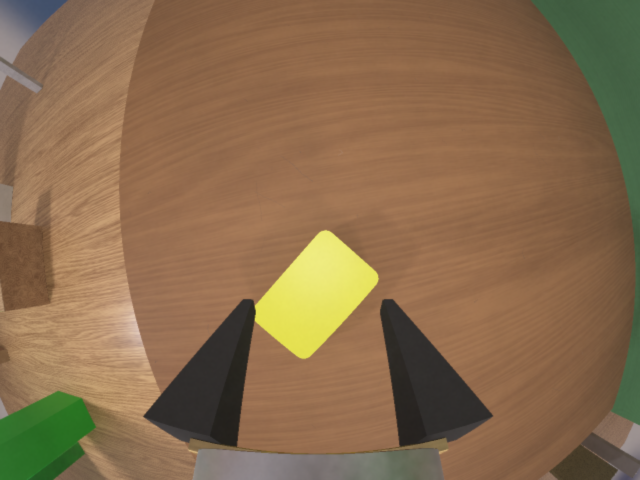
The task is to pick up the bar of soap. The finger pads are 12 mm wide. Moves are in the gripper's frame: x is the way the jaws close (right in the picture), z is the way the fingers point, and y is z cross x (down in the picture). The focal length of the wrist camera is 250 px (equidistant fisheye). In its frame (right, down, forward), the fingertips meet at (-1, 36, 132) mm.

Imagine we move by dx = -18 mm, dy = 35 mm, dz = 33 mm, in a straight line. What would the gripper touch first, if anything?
The bar of soap

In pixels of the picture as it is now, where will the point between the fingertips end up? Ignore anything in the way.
(293, 304)

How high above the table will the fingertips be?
19 mm
